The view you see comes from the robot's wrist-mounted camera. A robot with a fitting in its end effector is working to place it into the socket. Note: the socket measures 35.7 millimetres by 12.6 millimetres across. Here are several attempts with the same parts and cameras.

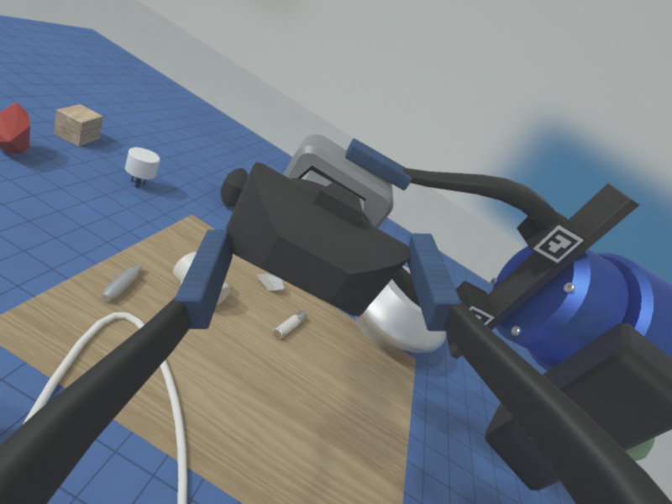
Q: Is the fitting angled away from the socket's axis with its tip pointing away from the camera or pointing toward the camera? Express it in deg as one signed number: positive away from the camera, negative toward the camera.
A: 0.5
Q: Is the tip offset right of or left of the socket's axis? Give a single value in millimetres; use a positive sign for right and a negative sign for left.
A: 0
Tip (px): (332, 195)
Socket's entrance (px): (332, 193)
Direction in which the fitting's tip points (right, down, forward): [0.14, -0.53, 0.84]

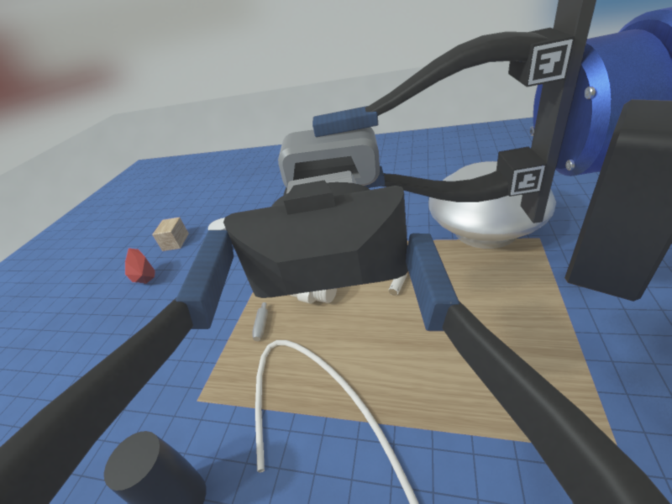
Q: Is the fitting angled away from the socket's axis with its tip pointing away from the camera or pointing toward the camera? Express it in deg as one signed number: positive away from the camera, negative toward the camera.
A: 4.0
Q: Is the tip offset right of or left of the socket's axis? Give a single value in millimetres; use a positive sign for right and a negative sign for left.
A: -1
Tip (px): (321, 187)
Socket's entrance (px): (324, 170)
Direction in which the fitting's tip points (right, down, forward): [-0.02, -0.60, 0.80]

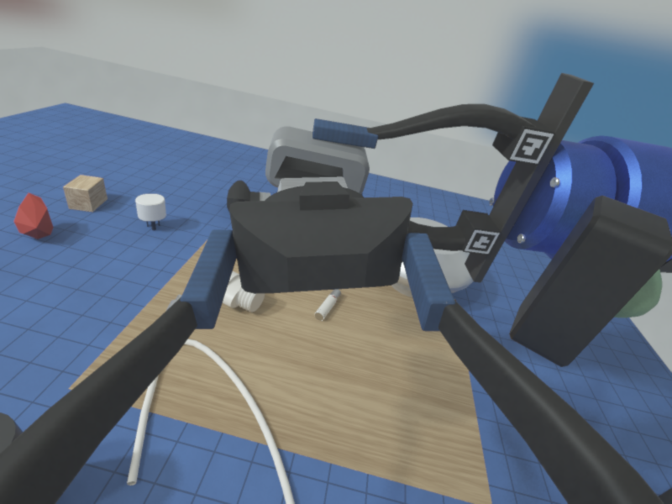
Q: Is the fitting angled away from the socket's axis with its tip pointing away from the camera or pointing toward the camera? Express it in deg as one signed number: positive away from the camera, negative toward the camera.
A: 1.5
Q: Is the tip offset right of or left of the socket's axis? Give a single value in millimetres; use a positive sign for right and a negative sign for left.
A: 1
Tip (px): (312, 188)
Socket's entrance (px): (312, 173)
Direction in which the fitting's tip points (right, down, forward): [-0.12, -0.58, 0.80]

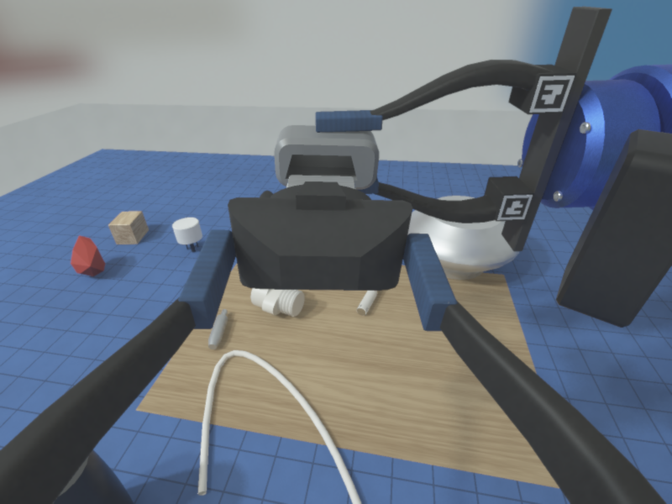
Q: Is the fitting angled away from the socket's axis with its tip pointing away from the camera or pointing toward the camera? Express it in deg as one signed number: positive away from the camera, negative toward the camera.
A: 0.0
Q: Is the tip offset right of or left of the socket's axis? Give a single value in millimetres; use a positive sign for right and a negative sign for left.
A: 0
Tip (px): (321, 187)
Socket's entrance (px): (321, 167)
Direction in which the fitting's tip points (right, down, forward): [-0.02, -0.60, 0.80]

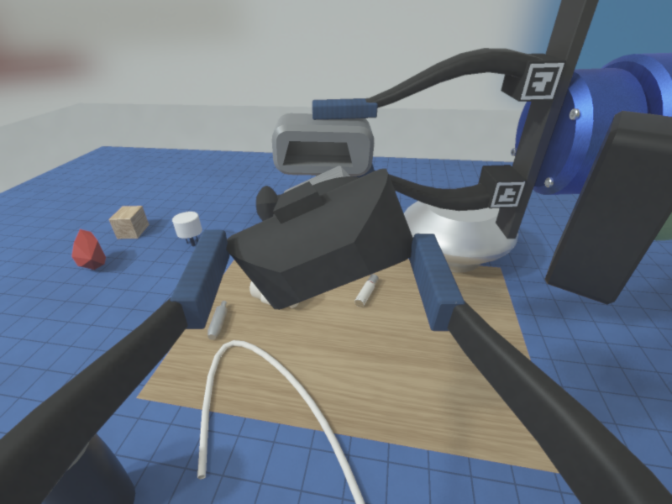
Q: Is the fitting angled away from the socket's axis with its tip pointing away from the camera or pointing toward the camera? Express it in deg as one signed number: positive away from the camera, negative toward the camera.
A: 0.8
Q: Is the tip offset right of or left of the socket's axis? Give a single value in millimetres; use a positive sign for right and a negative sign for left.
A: 0
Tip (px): (317, 188)
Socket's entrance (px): (318, 154)
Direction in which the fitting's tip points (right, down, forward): [-0.08, -0.59, 0.81]

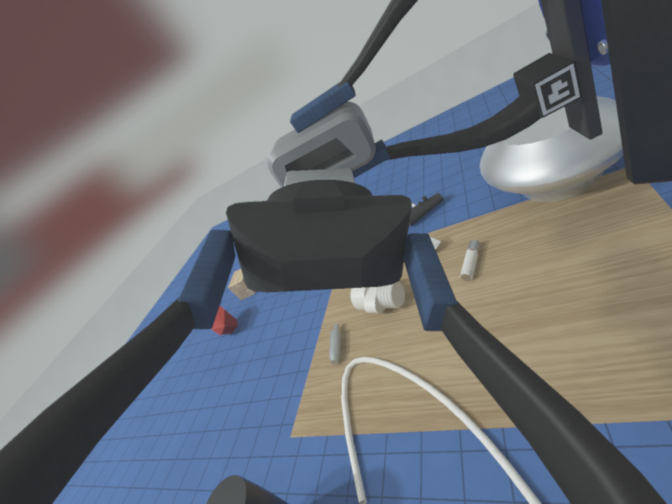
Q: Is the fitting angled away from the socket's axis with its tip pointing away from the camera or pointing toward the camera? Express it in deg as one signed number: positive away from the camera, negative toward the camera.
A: -3.0
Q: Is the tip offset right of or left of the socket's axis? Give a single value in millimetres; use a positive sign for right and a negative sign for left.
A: 2
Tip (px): (319, 180)
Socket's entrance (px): (316, 163)
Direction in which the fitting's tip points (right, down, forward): [-0.04, -0.65, 0.76]

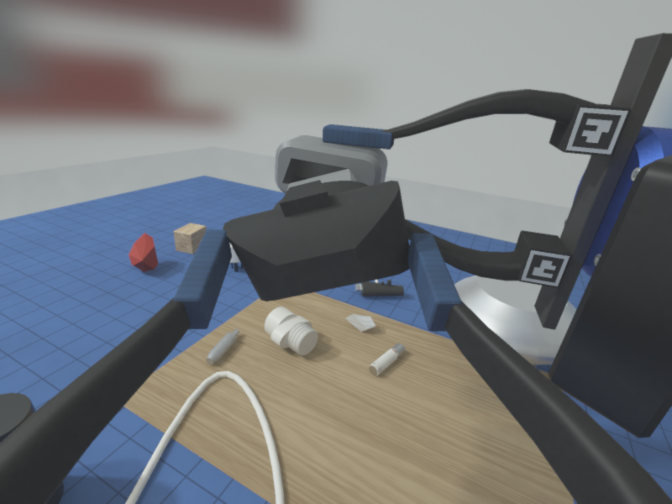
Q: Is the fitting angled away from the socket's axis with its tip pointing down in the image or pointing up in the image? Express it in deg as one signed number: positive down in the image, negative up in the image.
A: -11.0
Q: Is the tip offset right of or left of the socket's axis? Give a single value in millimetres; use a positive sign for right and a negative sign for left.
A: 4
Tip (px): (322, 187)
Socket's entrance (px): (318, 176)
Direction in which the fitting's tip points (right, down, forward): [-0.02, -0.60, 0.80]

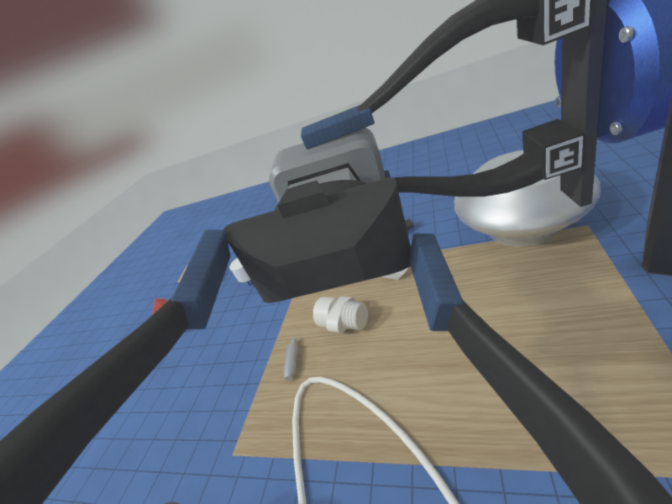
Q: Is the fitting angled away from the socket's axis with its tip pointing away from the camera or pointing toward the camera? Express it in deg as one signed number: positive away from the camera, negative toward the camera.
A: 0.1
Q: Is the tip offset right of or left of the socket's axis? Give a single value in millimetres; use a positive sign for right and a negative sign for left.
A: 0
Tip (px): (322, 187)
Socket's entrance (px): (322, 184)
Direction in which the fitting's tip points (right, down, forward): [-0.02, -0.60, 0.80]
